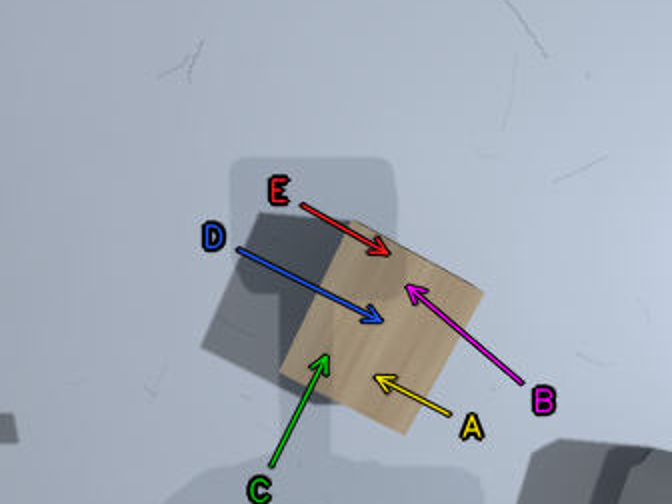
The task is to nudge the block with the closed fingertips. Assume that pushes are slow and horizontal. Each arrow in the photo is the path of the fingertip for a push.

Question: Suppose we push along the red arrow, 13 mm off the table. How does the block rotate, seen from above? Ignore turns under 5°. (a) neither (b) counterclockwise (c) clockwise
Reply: c

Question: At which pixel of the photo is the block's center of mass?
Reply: (380, 324)

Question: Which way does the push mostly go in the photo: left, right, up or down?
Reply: right

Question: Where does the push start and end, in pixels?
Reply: From (302, 205) to (386, 253)
